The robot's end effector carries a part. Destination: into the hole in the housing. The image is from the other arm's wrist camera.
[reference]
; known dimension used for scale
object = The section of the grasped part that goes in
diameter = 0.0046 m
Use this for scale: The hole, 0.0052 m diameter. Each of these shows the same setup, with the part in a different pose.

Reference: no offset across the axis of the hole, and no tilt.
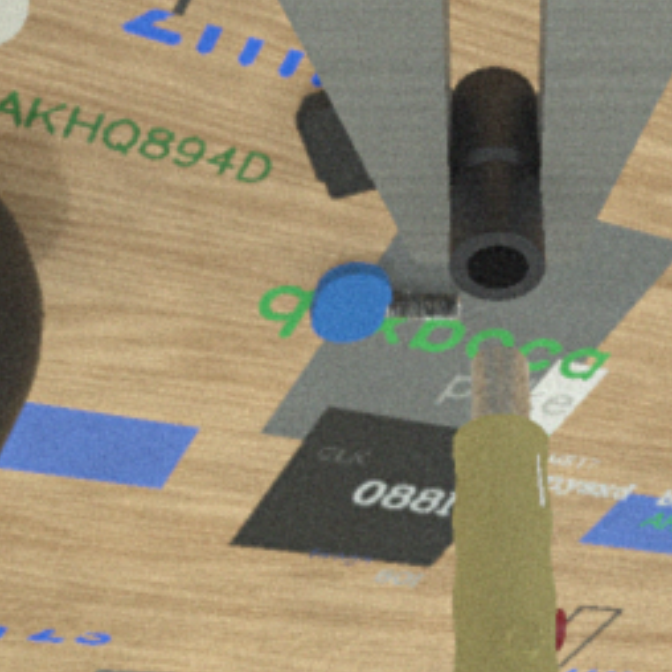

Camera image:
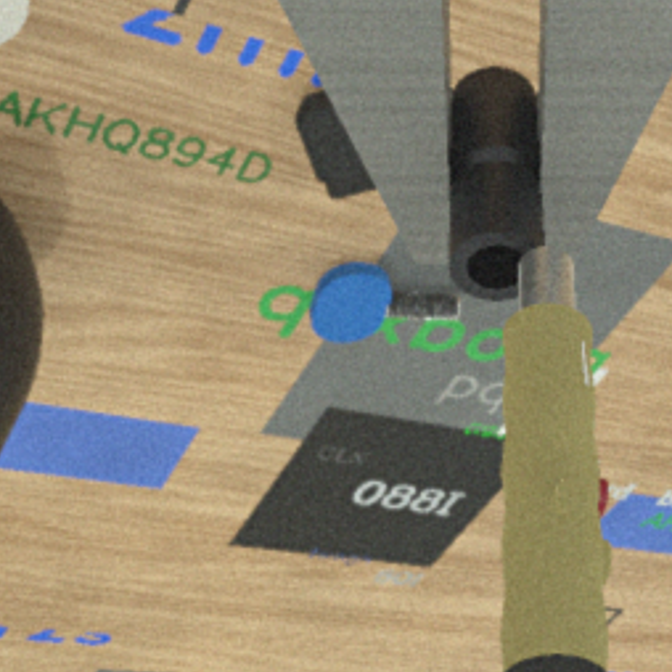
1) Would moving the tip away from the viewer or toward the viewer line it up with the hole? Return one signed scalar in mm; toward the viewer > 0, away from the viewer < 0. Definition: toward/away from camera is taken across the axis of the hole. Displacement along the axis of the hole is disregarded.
0
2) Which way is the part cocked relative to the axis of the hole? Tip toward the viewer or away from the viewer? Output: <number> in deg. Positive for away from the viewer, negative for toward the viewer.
1
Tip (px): x=546, y=265
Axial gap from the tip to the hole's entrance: 0 mm

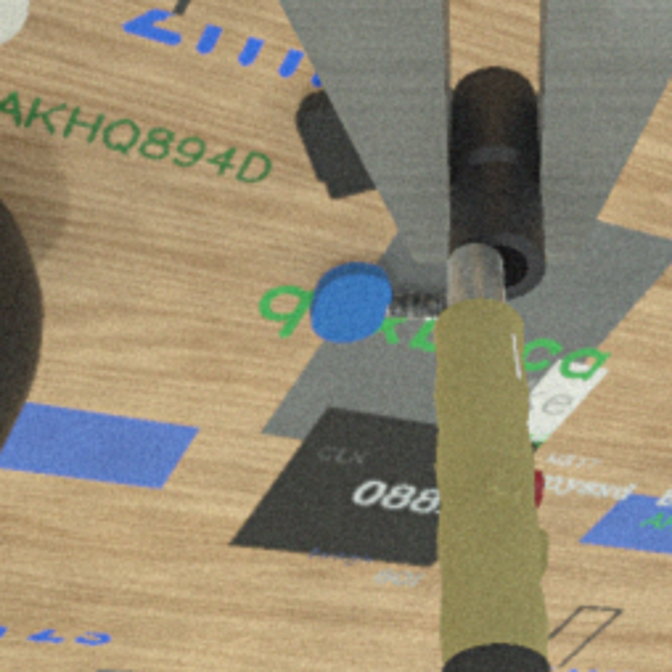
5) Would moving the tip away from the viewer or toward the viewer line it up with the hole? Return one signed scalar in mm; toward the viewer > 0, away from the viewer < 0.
-1
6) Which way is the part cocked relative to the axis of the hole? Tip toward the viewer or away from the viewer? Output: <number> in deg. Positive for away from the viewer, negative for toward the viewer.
2
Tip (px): x=475, y=263
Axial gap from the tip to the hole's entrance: 0 mm

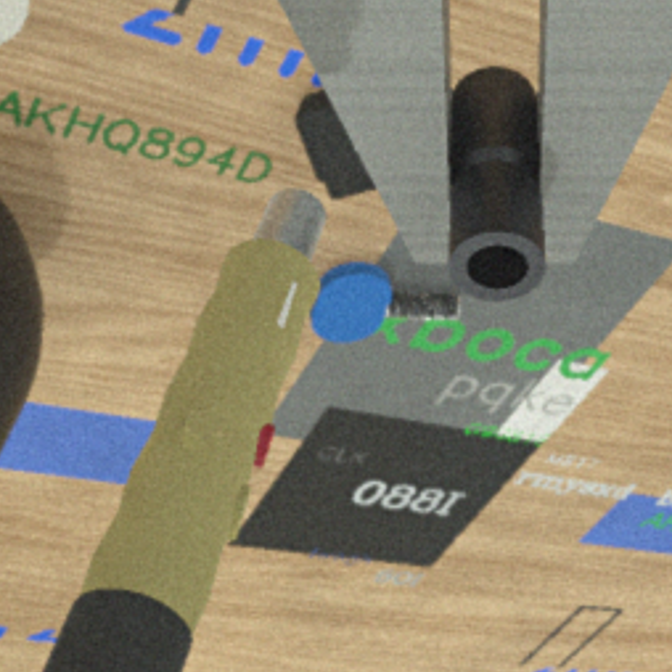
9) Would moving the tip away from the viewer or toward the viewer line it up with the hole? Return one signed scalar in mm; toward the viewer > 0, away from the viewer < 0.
-9
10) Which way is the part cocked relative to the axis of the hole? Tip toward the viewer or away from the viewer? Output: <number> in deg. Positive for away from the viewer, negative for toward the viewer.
4
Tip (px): x=297, y=211
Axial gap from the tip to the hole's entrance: 4 mm

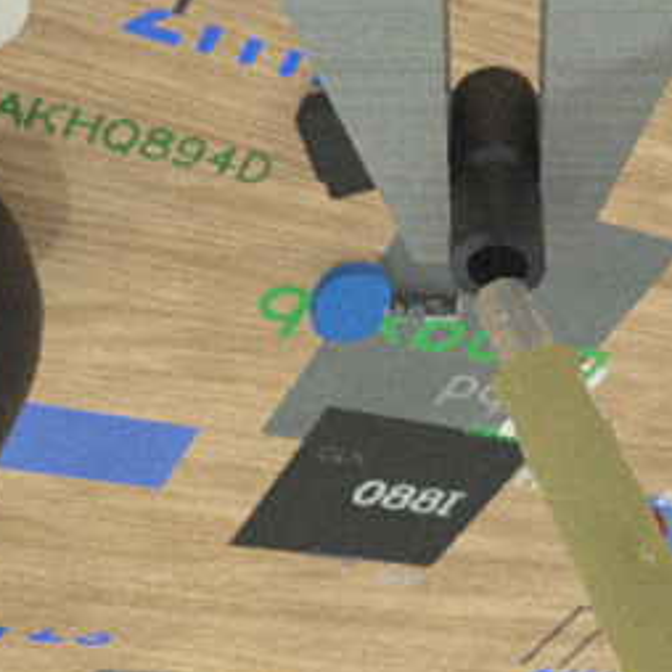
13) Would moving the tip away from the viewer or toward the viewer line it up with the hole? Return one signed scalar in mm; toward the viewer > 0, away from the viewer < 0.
0
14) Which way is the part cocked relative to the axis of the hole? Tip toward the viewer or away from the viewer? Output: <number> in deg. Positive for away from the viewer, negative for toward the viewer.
-9
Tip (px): x=499, y=294
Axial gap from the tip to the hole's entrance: 3 mm

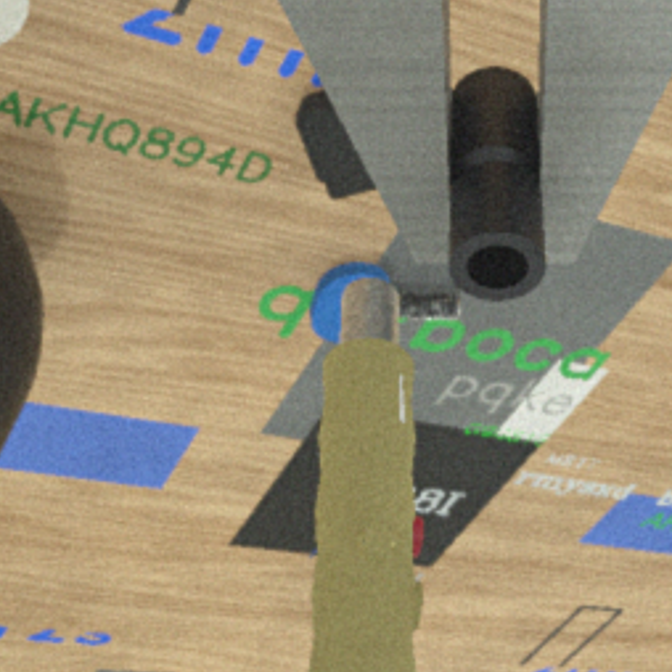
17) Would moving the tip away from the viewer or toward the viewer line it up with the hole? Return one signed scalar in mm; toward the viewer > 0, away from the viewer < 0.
1
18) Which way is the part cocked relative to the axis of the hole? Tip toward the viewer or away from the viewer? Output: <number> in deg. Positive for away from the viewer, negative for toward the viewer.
0
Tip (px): x=370, y=295
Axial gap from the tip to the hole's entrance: 3 mm

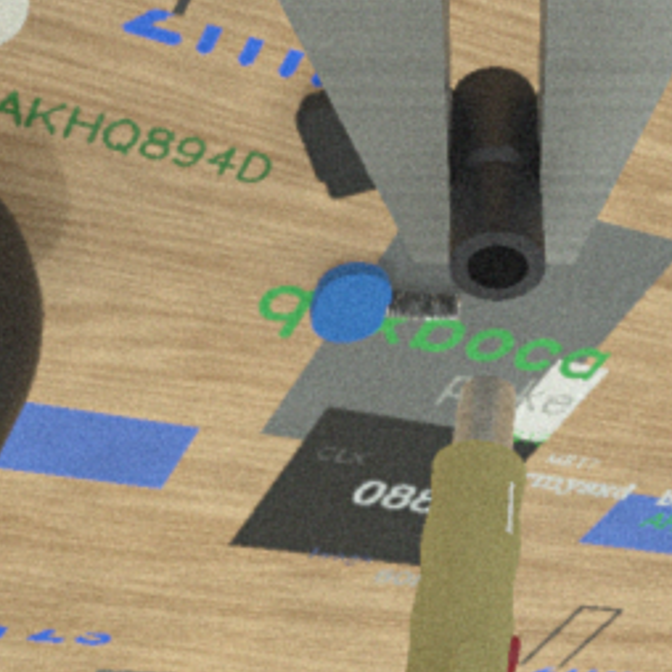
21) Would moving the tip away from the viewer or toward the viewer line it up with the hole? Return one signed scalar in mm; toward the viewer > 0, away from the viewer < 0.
3
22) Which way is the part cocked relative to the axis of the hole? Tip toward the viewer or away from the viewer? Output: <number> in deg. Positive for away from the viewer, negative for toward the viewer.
3
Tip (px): x=488, y=394
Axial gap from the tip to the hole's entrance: 12 mm

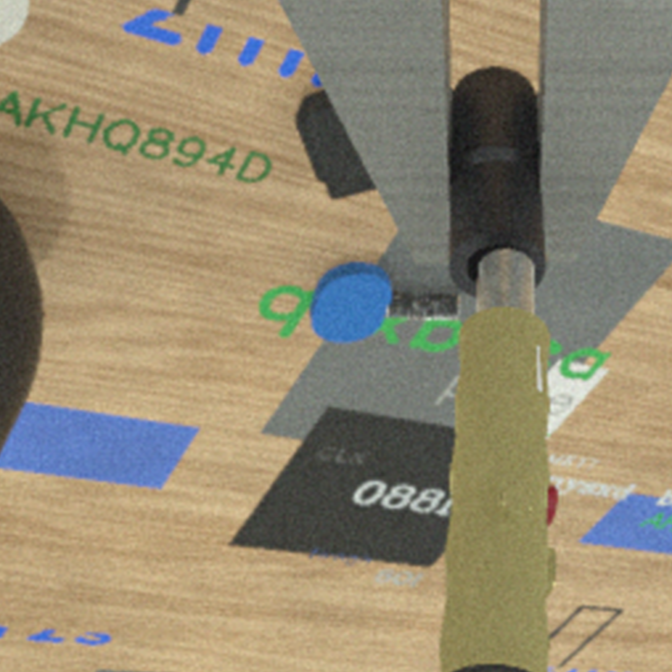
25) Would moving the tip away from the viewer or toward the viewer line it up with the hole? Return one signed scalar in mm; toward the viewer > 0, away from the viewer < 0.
-2
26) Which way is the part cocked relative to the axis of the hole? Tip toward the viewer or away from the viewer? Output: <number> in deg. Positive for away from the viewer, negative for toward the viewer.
1
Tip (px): x=506, y=268
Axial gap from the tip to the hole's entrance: 2 mm
